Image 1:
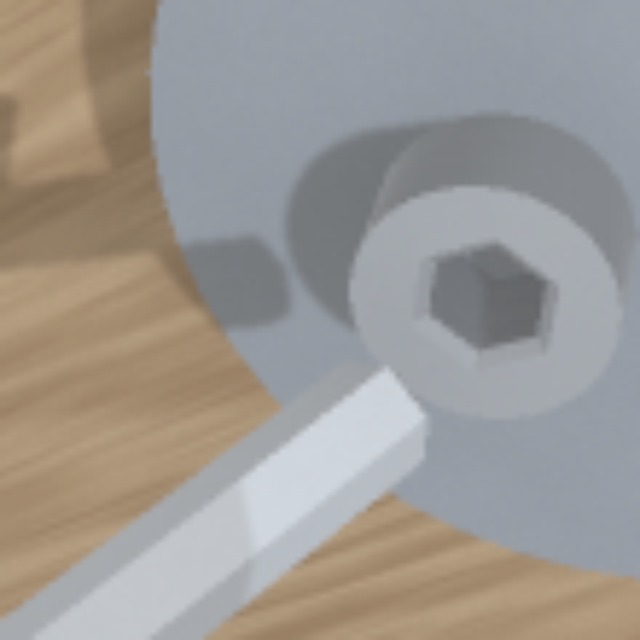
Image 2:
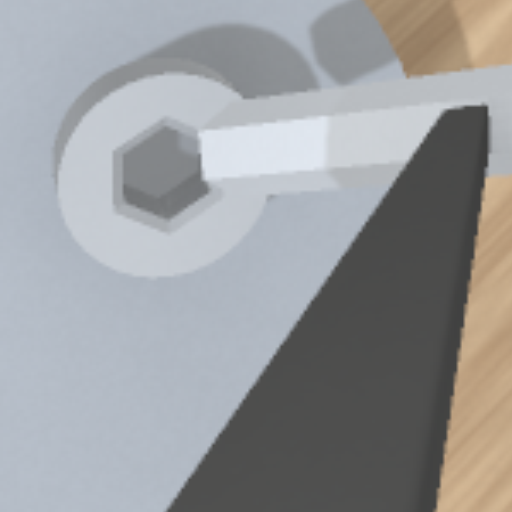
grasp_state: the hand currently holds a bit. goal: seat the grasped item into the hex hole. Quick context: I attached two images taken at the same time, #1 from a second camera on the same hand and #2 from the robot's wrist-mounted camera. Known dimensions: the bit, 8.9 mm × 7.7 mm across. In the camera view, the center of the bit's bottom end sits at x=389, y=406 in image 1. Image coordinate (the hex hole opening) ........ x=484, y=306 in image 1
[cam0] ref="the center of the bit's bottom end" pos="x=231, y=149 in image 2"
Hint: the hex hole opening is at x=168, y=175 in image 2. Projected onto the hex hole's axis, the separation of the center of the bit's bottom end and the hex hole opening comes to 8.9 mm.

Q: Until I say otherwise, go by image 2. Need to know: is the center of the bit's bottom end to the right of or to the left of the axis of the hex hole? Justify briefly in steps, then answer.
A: Leading end at x=231, y=149, hex hole at x=168, y=175
Gap along the axis ≈ 8.9 mm
Pushed straight in, it lands at x=218, y=131
Its miss has a component of 50.6 px to the right
Scale that way ≈ 10.7 px/mm
Offset = 50.6 / 10.7 = 4.7 mm
Answer: right
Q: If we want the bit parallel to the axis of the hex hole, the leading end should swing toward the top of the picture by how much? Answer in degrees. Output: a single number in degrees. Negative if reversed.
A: +11
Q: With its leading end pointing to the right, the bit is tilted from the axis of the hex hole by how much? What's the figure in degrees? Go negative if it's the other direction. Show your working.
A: Leading end at x=231, y=149
20 mm back along its center line: x=378, y=133
If it were straight, that would be at x=266, y=197
The difference has a component of 119.3 px to the right
At about 12.0 px/mm, that's 119.3 / 12.0 = 9.9 mm
Its back end leans asin(9.9 / 20) = 30° that way, so its leading end points to the left
Answer: -30
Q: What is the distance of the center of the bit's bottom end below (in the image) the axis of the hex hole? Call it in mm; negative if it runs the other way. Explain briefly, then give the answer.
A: Leading end at x=231, y=149, hex hole at x=168, y=175
Gap along the axis ≈ 8.9 mm
Pushed straight in, it lands at x=218, y=131
Its miss has a component of 39.1 px toward the top of the picture
Scale that way ≈ 10.12 px/mm
Offset = 39.1 / 10.12 = 3.9 mm
Answer: -3.9
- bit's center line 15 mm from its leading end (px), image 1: x=237, y=525
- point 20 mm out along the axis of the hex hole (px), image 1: x=436, y=477
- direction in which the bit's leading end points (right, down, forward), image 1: [0.75, -0.52, 0.42]
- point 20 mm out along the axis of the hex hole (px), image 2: x=193, y=224
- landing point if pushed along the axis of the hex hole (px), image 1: x=413, y=334
